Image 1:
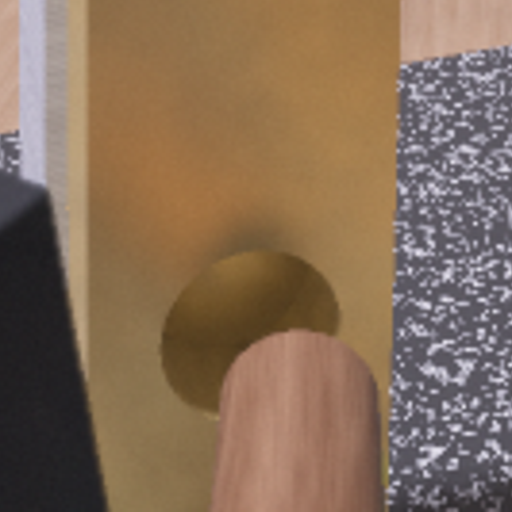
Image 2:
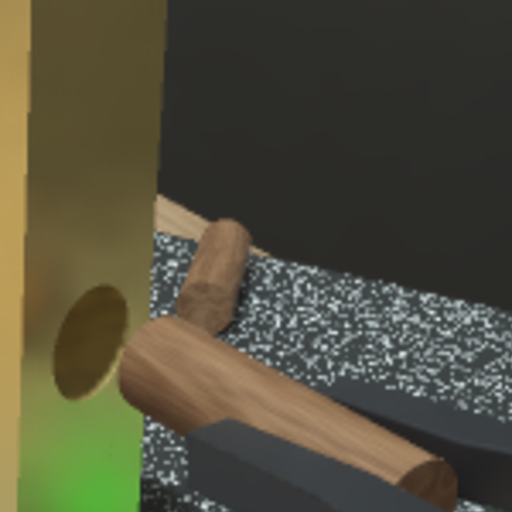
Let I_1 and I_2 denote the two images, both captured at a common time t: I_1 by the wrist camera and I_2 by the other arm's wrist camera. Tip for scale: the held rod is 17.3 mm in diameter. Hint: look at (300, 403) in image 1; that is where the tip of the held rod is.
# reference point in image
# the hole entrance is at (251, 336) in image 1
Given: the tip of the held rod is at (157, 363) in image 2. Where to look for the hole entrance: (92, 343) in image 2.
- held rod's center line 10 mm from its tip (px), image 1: (298, 464)
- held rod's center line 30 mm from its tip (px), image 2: (277, 433)
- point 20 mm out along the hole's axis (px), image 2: (185, 377)
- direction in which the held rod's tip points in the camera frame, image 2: [-0.60, -0.27, 0.75]
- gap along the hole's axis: 1.24 cm
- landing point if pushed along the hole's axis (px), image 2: (101, 342)
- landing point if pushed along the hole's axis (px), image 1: (273, 338)

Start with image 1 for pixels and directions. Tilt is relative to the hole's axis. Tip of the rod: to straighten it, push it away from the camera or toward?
Toward

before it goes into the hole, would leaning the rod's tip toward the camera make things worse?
no

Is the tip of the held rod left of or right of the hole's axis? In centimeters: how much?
right, 0.22 cm

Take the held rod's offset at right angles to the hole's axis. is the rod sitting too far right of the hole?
yes

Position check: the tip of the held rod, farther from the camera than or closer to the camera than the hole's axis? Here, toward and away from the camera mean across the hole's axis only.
farther

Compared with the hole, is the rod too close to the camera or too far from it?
Too far

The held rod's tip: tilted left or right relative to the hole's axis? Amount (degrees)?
right, 14°

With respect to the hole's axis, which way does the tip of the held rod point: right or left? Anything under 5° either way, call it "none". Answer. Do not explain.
right
